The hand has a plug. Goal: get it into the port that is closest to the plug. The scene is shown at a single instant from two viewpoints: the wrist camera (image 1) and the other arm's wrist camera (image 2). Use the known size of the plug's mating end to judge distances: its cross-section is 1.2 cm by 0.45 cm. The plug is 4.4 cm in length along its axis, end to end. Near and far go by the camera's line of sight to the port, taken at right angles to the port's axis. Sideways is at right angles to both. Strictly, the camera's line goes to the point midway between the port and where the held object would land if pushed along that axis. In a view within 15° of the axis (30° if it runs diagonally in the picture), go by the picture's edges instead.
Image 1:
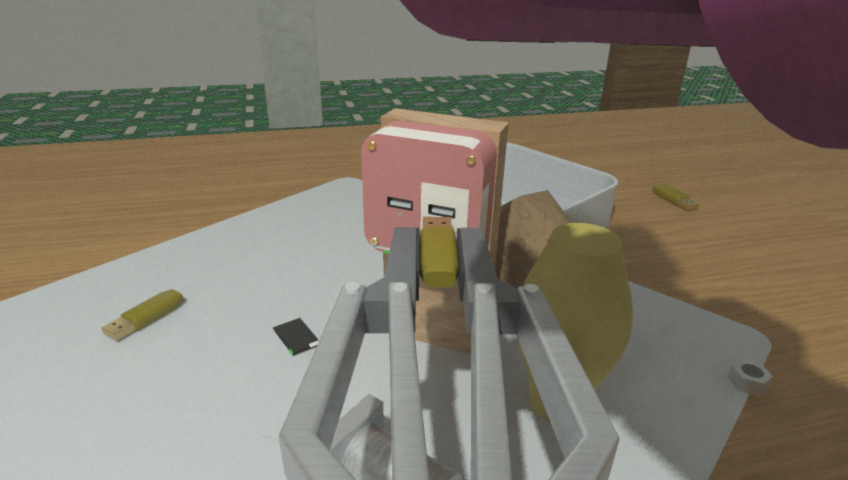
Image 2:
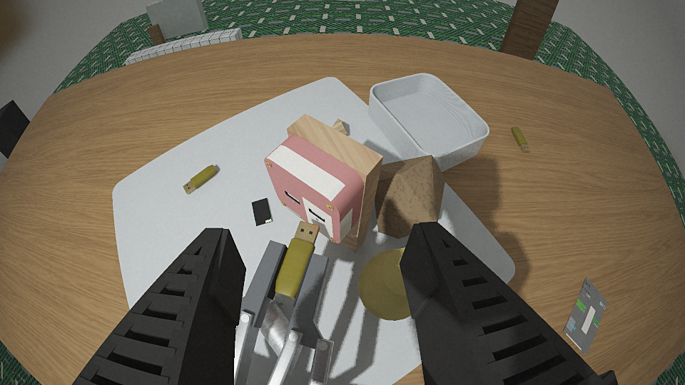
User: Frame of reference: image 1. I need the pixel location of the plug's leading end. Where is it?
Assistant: (436, 221)

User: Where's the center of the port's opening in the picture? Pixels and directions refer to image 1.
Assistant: (441, 211)

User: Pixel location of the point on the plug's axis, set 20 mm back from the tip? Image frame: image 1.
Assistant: (437, 245)

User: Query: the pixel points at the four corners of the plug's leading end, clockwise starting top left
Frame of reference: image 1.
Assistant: (422, 216), (451, 216), (450, 225), (422, 225)

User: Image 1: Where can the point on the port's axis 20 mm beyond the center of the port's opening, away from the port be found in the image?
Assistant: (425, 230)

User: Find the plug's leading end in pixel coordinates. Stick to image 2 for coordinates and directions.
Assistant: (310, 224)

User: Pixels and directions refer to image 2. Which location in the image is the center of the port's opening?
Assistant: (316, 215)

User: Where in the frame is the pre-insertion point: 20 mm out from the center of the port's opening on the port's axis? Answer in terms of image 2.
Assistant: (294, 239)

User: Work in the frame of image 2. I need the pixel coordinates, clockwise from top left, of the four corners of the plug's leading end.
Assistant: (300, 220), (319, 225), (320, 228), (301, 223)

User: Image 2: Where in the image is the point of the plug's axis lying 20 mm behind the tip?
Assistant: (299, 255)

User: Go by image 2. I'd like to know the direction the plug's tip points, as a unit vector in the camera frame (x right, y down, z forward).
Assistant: [0.27, -0.84, 0.47]

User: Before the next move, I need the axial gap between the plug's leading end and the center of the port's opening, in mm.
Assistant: 6.4 mm

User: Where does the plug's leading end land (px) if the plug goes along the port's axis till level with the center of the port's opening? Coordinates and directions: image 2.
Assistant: (317, 216)

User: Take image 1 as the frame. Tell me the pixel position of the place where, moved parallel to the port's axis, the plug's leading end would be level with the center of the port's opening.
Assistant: (441, 215)

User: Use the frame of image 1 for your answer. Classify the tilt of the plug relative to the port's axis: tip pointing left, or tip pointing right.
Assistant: Left

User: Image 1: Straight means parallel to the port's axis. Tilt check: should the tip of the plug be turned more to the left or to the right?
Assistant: right

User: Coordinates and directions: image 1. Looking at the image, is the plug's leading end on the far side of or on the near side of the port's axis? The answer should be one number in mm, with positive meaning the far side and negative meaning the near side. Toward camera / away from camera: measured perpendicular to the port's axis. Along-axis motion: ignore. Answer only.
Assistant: 1.5

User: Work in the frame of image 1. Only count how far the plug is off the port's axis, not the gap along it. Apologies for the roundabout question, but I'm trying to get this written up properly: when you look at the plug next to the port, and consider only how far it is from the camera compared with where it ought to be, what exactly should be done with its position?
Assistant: Move it closer to the camera
